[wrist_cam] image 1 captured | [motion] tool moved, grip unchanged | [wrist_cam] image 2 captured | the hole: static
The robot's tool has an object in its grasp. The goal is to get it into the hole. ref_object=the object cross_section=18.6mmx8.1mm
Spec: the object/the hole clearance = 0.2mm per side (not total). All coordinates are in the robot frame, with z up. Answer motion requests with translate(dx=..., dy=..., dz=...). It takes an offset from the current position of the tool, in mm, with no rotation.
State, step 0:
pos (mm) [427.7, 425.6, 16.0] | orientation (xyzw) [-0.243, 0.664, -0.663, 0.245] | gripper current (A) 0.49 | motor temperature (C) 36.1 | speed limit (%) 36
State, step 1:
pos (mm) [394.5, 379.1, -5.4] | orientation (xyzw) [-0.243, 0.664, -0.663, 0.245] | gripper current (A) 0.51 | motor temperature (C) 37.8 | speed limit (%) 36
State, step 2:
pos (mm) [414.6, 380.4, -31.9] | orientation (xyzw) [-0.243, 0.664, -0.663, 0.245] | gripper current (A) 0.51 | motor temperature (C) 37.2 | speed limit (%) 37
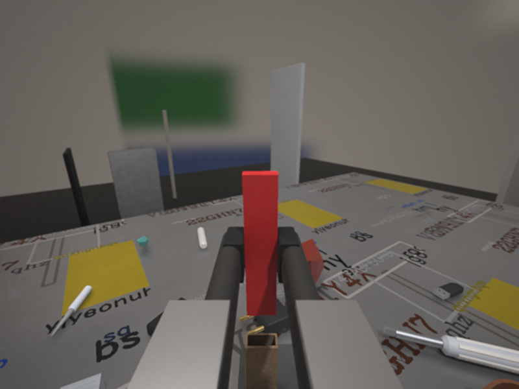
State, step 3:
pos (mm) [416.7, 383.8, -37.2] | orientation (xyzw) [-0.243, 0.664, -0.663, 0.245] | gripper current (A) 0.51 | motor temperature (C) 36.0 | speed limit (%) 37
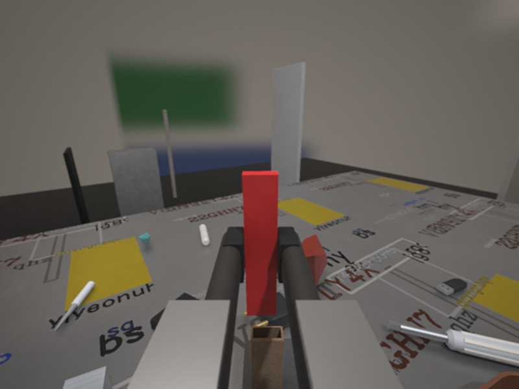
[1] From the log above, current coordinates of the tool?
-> [416.7, 383.8, -37.2]

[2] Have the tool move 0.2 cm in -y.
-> translate(dx=0.0, dy=-2.0, dz=0.0)
